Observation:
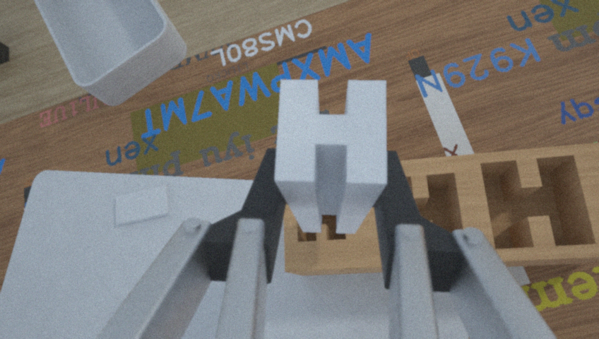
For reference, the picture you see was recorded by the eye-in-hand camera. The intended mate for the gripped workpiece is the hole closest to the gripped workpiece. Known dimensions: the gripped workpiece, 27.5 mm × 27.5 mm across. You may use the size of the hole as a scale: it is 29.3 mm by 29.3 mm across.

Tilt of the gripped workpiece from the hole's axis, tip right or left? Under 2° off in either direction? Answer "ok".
left

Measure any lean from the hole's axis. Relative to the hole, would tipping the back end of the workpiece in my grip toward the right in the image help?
No

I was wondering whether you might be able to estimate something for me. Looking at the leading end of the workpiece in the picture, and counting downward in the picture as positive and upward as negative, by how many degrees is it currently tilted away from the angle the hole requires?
-2.3°

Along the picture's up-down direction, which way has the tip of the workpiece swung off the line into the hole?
Upward

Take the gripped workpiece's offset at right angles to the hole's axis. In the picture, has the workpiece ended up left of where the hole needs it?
No

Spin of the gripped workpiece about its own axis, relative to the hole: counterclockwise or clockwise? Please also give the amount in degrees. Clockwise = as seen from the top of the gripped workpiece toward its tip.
4.8° clockwise

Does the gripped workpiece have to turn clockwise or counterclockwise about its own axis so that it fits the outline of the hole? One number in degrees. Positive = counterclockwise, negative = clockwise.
4.8

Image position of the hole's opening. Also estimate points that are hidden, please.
(320,216)

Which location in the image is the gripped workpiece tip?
(329,207)

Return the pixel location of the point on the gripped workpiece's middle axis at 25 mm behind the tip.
(329,199)

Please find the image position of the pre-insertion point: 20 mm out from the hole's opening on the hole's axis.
(315,210)

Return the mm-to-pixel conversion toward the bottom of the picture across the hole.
1.6

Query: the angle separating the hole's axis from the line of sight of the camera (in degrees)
13.4

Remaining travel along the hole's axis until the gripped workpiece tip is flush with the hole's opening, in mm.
Hard to tell when looking along the axis: about 7 to 33 mm. A look from the side would help.

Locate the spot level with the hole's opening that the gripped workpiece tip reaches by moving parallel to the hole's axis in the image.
(335,216)
